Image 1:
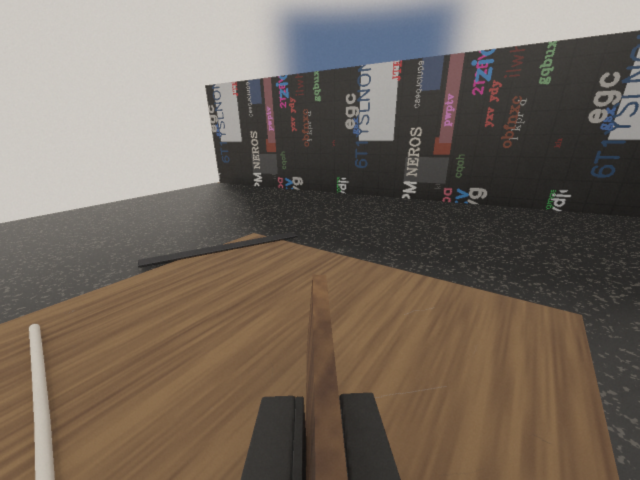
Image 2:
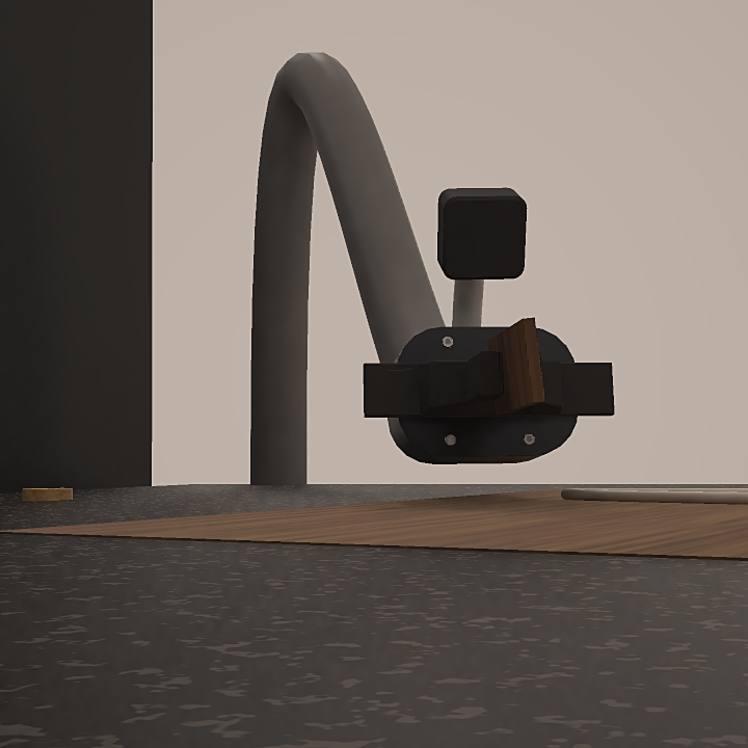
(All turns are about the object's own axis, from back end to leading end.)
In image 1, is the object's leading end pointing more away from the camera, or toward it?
away
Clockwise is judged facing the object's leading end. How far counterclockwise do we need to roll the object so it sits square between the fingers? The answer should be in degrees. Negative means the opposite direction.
-5.6
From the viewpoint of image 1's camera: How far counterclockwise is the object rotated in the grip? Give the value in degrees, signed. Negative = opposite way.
-5.6
